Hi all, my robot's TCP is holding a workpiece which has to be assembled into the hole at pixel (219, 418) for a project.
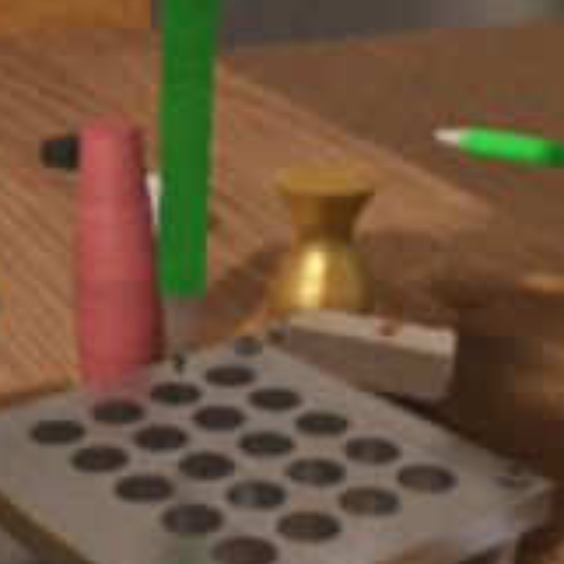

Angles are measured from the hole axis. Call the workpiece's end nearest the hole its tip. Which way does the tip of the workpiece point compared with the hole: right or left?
Left
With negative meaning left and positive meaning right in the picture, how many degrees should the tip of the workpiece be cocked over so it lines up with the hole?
2°
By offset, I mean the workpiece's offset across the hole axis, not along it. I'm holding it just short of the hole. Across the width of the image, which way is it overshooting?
To the left.
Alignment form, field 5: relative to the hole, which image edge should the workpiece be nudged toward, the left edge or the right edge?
Right edge
